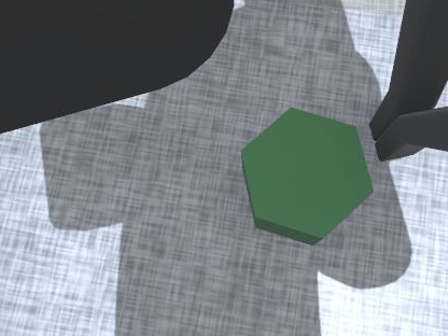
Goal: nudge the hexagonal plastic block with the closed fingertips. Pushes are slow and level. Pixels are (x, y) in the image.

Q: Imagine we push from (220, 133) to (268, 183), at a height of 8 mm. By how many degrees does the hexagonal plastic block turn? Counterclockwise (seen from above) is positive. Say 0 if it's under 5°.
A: 26
